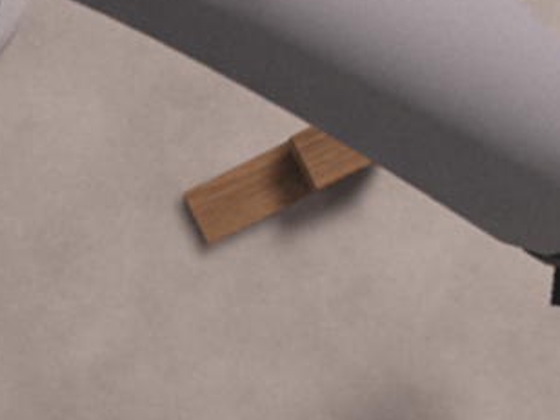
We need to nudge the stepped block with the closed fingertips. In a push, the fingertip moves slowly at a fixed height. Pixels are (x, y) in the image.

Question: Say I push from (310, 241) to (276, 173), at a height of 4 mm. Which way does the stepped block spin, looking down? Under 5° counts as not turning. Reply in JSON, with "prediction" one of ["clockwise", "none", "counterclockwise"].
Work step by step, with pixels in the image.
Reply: In the image, it goes mostly up.
The center of mass is at (315, 158).
The push's line passes left of the center of mass.
Pushing up, left of the center of mass, turns it clockwise.
Answer: {"prediction": "clockwise"}
